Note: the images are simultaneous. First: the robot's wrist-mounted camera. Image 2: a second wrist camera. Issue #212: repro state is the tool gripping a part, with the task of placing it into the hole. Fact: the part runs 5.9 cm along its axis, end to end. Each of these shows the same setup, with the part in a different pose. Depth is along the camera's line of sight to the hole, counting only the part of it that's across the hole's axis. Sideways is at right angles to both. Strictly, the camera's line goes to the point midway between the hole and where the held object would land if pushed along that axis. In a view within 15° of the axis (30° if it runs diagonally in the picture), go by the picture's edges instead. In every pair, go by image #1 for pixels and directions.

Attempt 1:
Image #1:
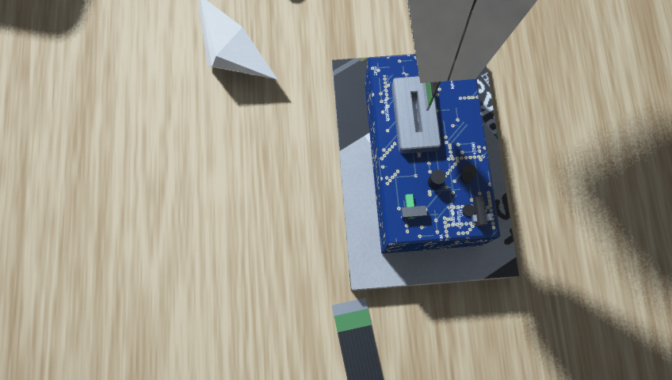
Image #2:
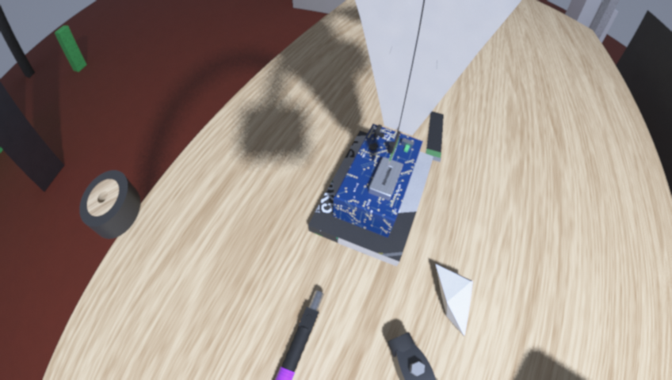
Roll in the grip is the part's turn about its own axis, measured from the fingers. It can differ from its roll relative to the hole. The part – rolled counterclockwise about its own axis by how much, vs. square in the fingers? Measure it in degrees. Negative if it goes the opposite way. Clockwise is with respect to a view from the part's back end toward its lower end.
0
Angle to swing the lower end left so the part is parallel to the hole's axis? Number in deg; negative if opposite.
0
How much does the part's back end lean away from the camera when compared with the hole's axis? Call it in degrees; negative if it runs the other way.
0

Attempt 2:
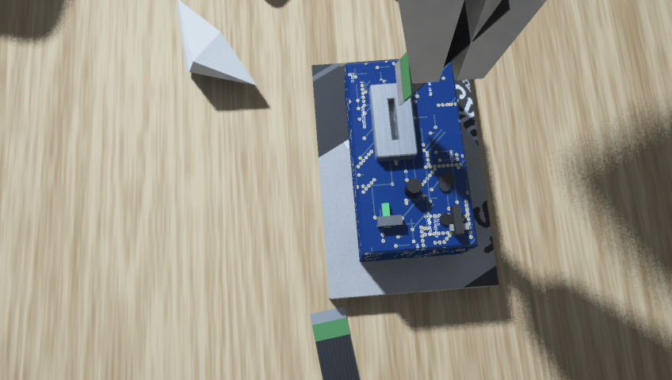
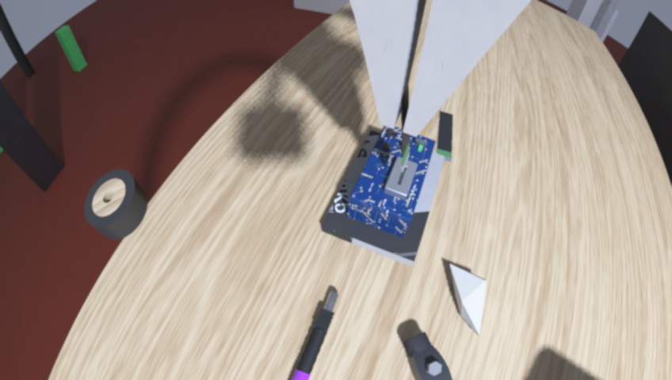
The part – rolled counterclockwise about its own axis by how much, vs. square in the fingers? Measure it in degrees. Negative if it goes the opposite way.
-1
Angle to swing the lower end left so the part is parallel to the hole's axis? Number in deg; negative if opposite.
-14

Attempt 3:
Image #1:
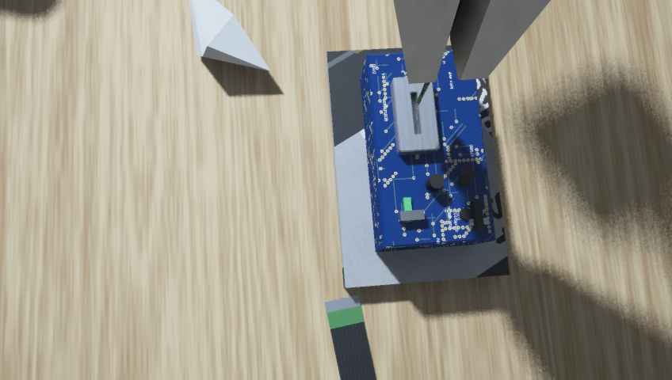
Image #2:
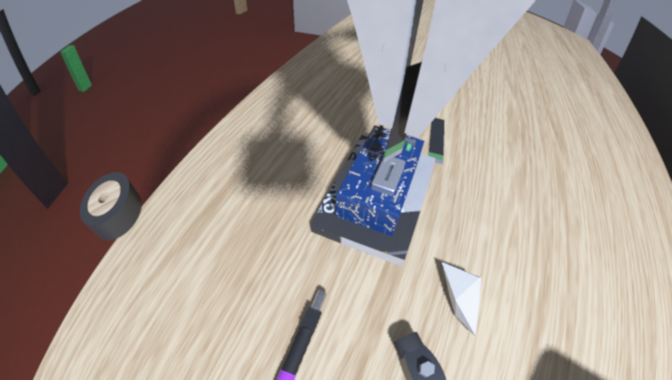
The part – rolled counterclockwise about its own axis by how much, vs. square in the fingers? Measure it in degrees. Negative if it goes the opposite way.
-32
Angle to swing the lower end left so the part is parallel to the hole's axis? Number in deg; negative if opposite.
3
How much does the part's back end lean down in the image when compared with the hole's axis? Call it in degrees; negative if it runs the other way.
-4

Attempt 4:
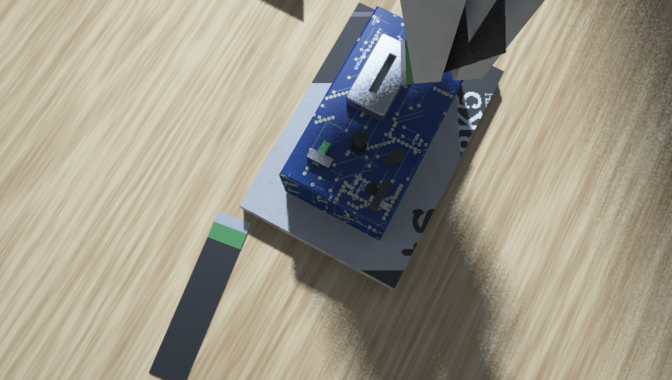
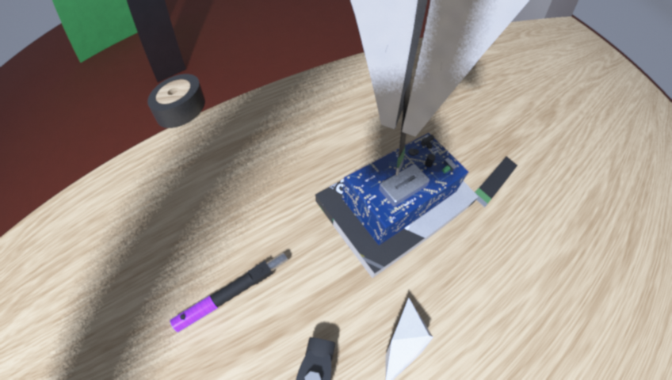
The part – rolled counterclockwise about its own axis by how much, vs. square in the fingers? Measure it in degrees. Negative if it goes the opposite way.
-2
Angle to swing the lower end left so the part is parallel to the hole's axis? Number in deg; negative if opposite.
-16
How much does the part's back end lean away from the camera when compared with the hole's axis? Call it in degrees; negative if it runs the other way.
-15

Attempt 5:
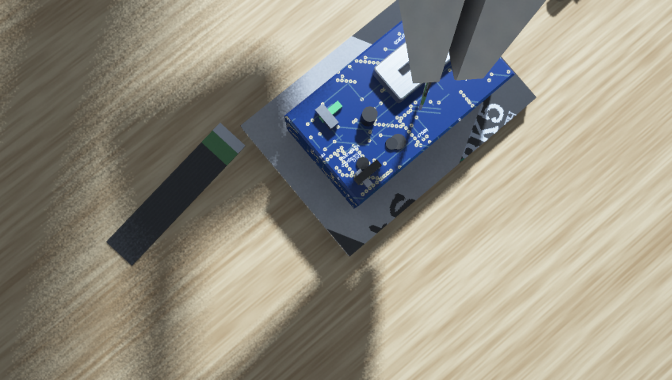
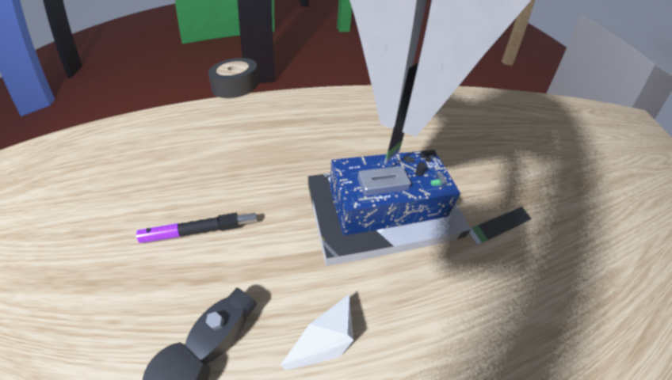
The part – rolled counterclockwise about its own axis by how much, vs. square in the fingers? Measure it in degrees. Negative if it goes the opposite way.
-20
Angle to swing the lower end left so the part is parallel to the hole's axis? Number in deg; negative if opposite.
3
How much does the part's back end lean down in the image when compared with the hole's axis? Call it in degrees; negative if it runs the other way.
-8

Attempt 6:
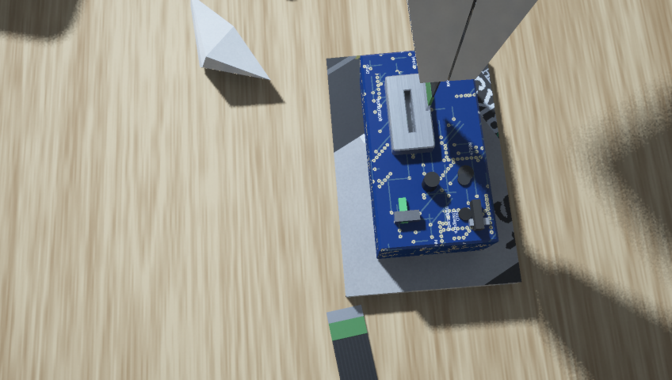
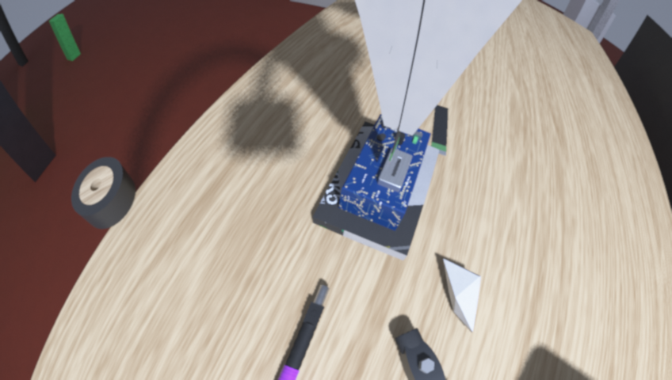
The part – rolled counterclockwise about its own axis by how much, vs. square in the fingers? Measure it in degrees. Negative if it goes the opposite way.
-1
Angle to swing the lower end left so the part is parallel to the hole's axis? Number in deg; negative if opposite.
-2
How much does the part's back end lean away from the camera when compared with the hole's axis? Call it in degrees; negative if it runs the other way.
1
